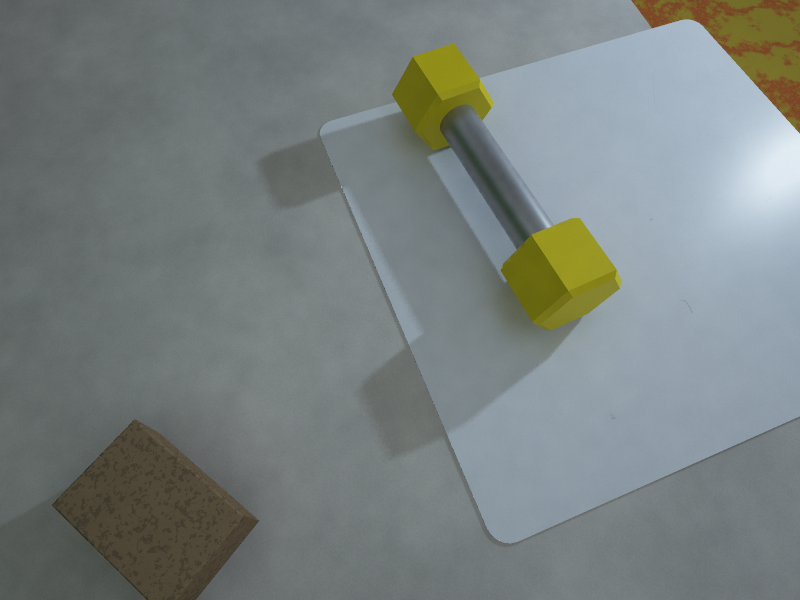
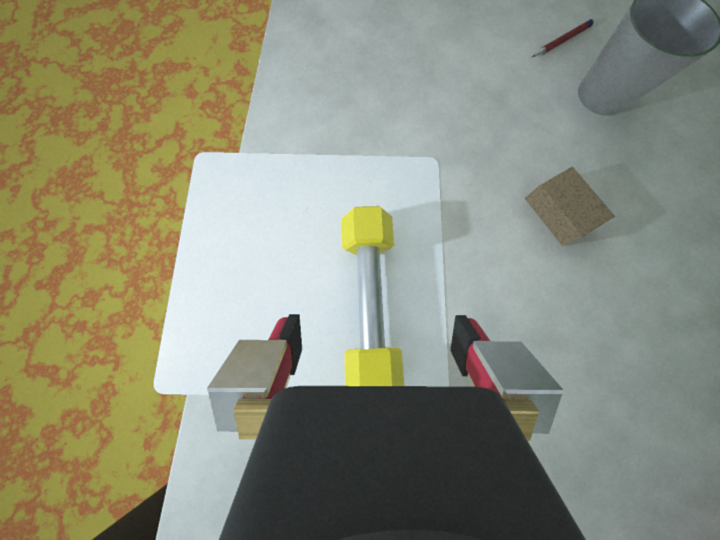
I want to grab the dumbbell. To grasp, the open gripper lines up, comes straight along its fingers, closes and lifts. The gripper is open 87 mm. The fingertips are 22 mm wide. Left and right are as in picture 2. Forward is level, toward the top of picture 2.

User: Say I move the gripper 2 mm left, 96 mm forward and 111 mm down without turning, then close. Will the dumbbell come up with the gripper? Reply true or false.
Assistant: false

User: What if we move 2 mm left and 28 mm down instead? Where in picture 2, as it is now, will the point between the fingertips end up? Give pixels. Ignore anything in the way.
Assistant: (370, 333)

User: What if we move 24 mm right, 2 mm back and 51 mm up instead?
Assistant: (443, 333)
